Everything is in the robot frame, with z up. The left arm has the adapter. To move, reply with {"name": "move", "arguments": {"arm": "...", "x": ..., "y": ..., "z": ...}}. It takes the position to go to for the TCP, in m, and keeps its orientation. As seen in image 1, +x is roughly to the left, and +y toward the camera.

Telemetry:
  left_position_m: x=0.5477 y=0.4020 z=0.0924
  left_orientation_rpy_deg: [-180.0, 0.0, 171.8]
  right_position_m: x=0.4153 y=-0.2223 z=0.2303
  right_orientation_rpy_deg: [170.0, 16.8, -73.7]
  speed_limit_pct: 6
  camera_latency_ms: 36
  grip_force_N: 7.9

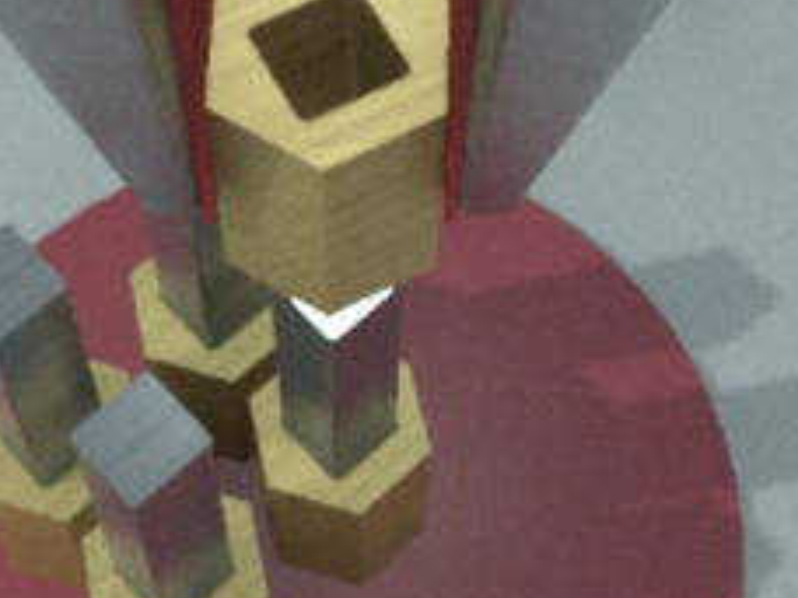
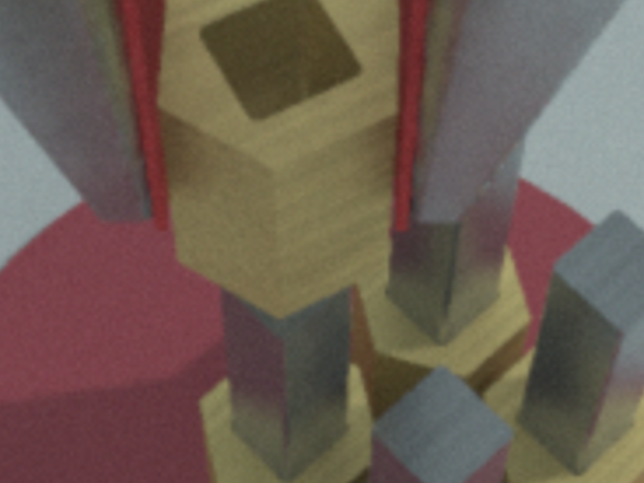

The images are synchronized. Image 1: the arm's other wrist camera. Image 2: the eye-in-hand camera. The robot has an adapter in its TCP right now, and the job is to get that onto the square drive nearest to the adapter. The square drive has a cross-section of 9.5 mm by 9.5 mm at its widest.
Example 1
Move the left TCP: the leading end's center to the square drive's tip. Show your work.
Now at x=0.5477 y=0.4020 z=0.0924
Move by x=-0.0001 y=0.0000 z=-0.0129
x: 0.5477 - 0.0001 = 0.5476
y: 0.4020 + 0.0000 = 0.4020
z: 0.0924 - 0.0129 = 0.0795
Final answer: {"name": "move", "arguments": {"arm": "left", "x": 0.5476, "y": 0.4020, "z": 0.0795}}
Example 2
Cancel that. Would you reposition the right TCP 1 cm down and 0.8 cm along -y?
{"name": "move", "arguments": {"arm": "right", "x": 0.4153, "y": -0.2303, "z": 0.2203}}
